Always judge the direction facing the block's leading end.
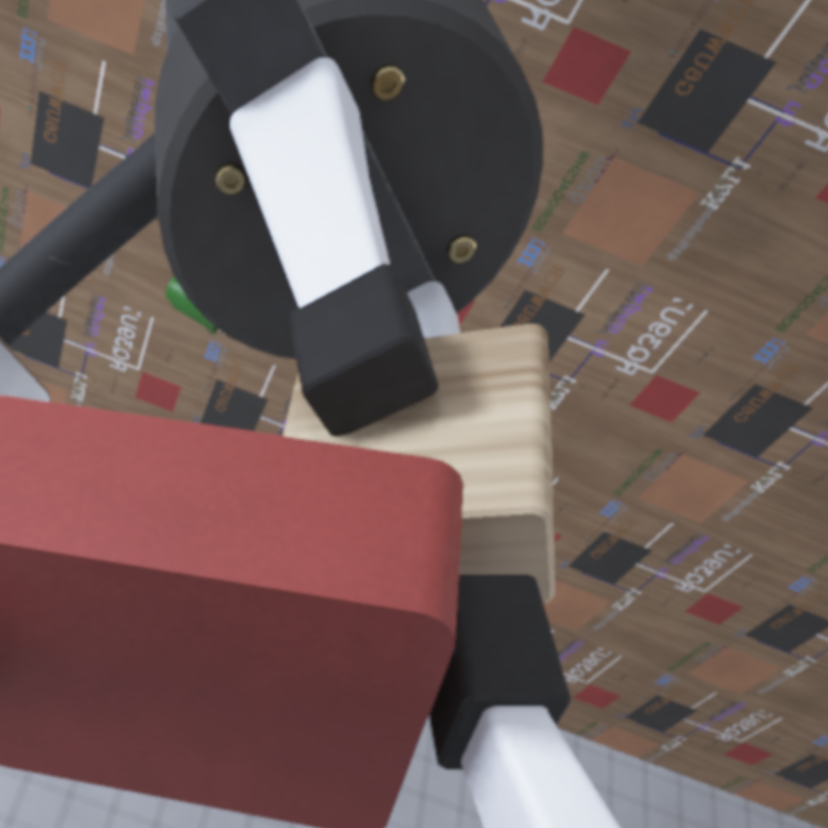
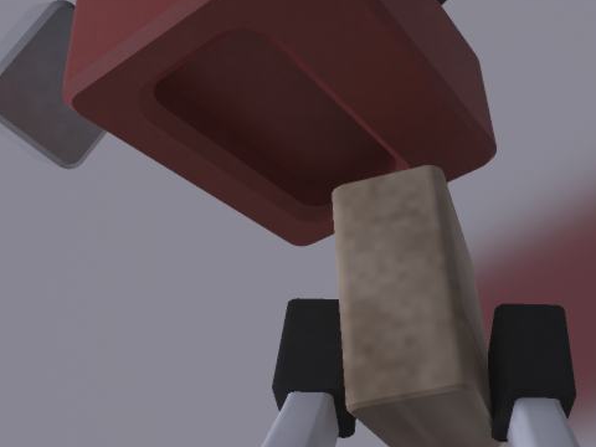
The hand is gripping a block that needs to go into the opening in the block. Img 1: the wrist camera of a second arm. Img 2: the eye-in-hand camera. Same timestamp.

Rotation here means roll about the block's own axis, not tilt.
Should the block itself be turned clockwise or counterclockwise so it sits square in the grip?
counterclockwise
